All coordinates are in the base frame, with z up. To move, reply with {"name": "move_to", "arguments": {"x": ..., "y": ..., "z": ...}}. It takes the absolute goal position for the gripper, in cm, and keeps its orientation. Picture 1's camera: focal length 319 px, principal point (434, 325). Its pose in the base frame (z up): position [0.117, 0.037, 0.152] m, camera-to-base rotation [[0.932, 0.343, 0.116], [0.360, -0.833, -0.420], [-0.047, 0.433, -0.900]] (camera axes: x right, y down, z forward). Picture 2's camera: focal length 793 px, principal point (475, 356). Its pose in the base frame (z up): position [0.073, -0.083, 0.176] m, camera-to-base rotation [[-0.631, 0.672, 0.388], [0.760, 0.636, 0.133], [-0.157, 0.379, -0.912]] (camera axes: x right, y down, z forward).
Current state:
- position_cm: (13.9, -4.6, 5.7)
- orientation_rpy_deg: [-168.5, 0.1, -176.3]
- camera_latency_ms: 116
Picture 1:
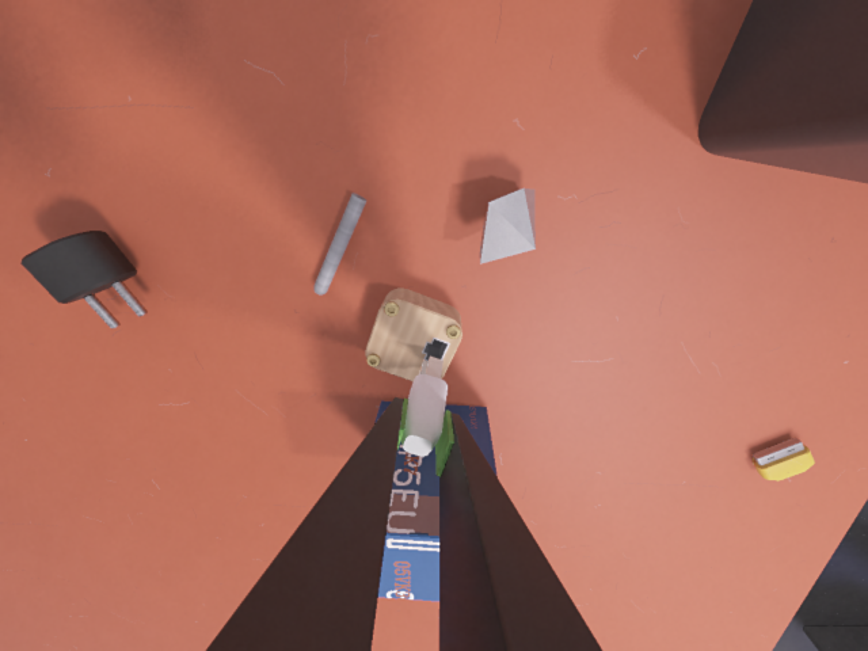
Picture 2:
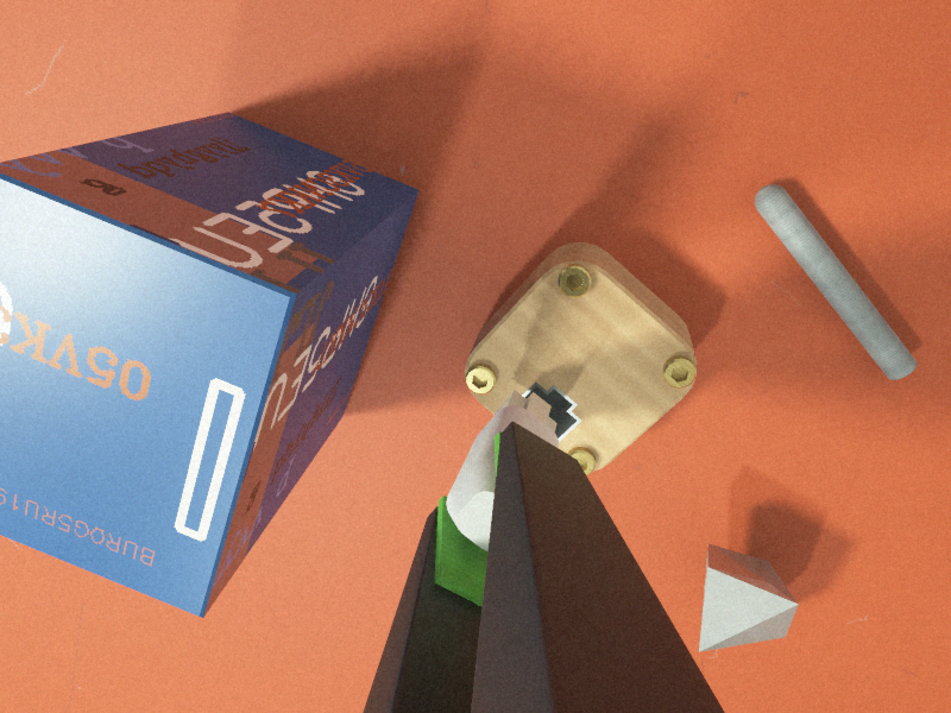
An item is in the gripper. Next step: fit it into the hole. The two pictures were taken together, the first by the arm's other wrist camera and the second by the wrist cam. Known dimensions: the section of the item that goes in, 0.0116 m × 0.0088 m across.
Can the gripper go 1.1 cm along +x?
{"name": "move_to", "arguments": {"x": 15.0, "y": -4.6, "z": 5.7}}
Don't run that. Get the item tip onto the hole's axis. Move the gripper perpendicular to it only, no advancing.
{"name": "move_to", "arguments": {"x": 13.9, "y": -4.1, "z": 5.7}}
